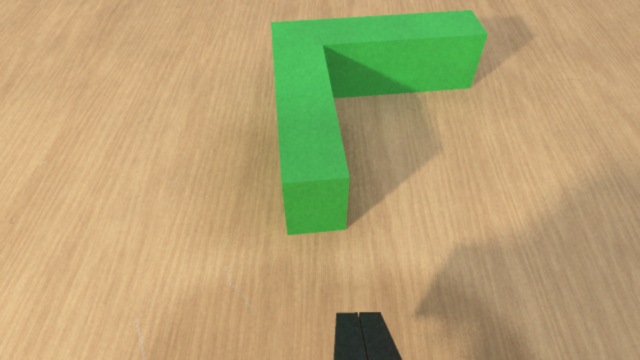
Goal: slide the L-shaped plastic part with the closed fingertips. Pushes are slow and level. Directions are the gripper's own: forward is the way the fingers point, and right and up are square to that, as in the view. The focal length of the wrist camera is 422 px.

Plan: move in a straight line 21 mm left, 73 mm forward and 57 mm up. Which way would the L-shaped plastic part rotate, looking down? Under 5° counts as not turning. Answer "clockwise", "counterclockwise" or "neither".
clockwise

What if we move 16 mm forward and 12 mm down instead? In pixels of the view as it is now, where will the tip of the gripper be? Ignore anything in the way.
[352, 346]
